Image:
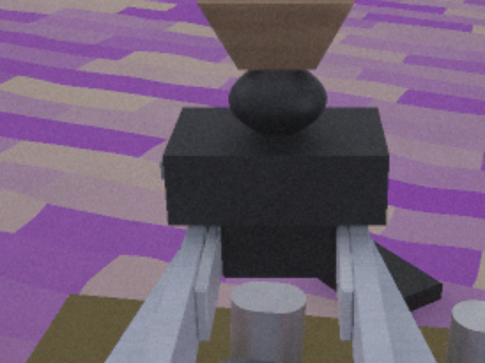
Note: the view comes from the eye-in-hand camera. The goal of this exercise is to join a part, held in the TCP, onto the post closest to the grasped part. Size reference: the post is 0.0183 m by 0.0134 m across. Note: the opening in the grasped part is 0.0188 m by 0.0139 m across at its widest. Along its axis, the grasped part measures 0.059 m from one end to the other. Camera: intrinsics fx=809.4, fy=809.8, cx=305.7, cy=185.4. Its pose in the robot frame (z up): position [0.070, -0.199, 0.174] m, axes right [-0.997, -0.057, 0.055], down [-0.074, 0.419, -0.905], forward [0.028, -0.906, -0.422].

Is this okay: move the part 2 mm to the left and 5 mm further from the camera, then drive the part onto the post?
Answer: Not yet. Tilt the part's top 3.1° to the right, pivoting on its lower end. Turn it 4.5° clockwise, as seen from its top. Then make that move, and guide it straight on.
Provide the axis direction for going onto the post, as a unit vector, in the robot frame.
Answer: [0.00, 0.00, -1.00]
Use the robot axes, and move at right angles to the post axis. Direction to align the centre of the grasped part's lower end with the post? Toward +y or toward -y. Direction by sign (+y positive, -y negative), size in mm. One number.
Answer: -5
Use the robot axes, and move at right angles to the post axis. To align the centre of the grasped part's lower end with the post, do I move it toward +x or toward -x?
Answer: +x
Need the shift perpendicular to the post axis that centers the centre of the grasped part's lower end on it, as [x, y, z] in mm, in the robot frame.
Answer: [2.6, -4.7, 0.0]
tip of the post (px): (268, 296)
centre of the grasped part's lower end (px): (280, 256)
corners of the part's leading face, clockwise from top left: (229, 235), (333, 235), (336, 279), (221, 279)
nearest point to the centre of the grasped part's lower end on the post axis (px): (270, 245)
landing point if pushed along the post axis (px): (277, 308)
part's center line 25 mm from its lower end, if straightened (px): (285, 155)
